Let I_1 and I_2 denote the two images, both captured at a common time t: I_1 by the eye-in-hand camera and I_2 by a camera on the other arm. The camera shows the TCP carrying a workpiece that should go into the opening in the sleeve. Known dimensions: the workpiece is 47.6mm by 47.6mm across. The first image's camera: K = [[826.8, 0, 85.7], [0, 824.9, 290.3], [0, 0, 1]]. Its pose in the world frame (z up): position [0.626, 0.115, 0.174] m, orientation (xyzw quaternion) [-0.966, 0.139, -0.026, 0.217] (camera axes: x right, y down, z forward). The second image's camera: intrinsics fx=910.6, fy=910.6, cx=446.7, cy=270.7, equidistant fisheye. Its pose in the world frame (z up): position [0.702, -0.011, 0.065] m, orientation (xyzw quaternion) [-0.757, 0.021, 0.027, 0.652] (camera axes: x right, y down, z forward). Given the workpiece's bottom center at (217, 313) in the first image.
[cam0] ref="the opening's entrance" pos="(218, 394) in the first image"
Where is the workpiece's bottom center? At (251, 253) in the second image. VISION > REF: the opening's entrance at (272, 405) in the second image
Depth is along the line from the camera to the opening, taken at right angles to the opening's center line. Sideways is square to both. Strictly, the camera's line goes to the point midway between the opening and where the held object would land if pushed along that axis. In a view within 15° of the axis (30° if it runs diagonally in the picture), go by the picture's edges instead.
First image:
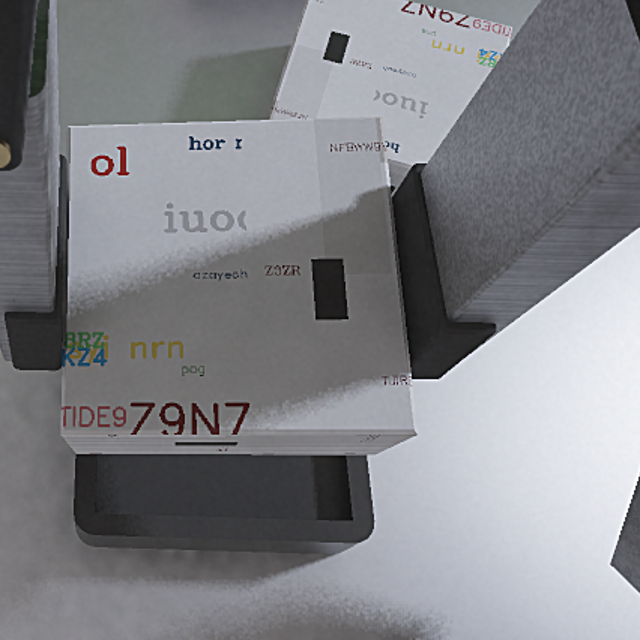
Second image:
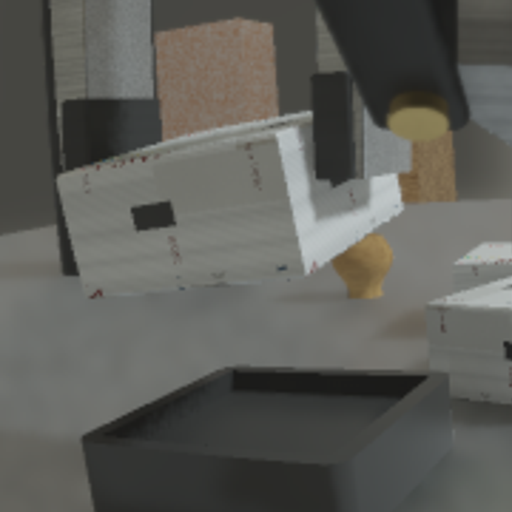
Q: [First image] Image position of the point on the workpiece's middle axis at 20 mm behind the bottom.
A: (227, 276)

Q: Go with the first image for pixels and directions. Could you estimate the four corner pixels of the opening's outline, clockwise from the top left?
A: (100, 282), (329, 288), (353, 521), (94, 513)

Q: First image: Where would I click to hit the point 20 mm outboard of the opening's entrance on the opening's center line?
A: (233, 359)

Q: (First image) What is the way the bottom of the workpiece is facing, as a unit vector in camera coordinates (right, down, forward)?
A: [0.08, 0.31, 0.95]

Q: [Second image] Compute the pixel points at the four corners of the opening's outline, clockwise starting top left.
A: (100, 435), (232, 370), (430, 376), (331, 455)

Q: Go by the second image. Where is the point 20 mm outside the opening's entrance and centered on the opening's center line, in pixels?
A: (261, 305)

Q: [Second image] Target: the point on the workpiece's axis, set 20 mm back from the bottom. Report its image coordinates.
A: (229, 153)

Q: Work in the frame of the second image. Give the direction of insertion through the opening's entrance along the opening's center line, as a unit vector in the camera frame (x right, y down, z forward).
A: [0.07, 0.99, 0.15]

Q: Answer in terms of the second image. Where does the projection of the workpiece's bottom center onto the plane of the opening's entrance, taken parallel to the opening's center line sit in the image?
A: (267, 398)

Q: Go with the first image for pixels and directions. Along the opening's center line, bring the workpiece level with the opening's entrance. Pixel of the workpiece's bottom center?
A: (198, 371)

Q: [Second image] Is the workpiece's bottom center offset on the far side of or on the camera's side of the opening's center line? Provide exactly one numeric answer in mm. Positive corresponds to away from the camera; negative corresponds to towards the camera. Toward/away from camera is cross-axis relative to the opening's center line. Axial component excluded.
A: 6.0

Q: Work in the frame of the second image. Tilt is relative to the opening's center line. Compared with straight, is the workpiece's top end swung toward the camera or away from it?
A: The top end is swung toward the camera.

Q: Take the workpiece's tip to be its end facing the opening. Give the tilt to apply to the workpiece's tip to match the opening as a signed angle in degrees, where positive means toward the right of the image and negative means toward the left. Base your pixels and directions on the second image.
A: -7°

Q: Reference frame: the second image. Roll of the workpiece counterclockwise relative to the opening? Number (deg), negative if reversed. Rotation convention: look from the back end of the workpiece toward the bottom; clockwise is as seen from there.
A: 1

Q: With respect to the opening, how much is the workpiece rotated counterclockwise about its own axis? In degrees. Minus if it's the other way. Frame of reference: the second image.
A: 1

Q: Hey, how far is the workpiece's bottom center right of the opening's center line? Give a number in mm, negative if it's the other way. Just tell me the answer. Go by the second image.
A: -1.0

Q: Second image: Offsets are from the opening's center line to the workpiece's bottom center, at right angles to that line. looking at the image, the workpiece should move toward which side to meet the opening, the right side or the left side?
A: the right side
